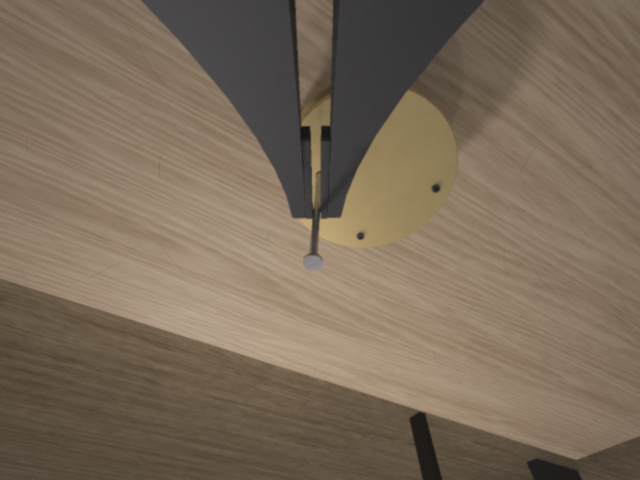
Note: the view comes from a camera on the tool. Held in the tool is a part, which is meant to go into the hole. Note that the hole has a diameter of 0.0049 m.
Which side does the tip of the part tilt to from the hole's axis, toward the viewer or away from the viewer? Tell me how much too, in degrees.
away, 1°
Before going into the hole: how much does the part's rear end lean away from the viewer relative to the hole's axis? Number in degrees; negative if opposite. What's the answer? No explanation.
-1
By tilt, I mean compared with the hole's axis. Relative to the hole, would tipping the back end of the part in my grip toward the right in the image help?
Yes
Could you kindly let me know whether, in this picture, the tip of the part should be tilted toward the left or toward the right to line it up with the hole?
The tip should be tilted toward the left.
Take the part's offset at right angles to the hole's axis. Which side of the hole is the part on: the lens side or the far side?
the lens side
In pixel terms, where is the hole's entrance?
x=320, y=175
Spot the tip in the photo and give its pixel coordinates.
x=319, y=172
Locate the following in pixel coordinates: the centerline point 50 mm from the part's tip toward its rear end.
x=314, y=245
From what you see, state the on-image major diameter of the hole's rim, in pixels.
11 px
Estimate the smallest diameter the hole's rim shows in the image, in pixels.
10 px
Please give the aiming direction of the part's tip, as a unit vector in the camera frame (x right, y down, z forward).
[0.03, -0.58, 0.81]
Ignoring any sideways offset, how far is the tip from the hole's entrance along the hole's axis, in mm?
12.7 mm
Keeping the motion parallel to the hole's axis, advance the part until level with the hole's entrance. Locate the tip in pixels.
x=319, y=160
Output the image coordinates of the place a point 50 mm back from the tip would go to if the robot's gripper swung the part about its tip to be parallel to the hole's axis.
x=319, y=247
